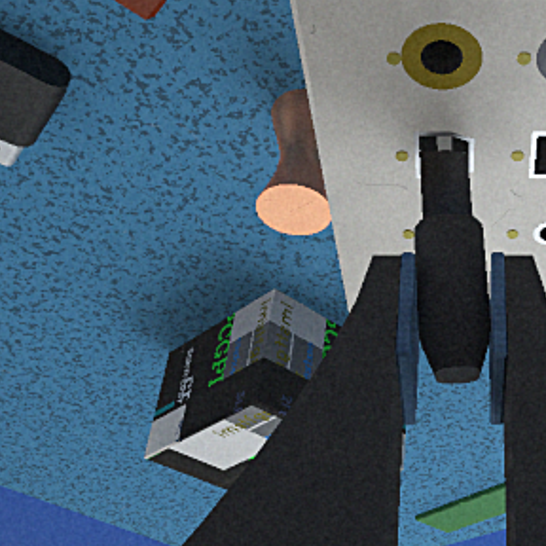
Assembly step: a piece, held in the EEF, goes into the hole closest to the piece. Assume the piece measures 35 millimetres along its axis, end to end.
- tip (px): (443, 164)
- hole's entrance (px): (444, 155)
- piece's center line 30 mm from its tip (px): (455, 344)
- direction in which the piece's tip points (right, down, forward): [-0.07, -0.90, 0.42]
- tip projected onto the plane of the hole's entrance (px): (444, 150)
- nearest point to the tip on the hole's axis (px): (444, 169)

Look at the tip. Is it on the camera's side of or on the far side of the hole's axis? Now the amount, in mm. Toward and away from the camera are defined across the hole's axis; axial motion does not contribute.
camera's side, 1.1 mm

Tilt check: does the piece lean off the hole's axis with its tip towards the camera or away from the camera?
towards

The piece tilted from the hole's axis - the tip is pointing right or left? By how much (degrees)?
left, 4 degrees

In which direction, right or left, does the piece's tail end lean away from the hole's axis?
right
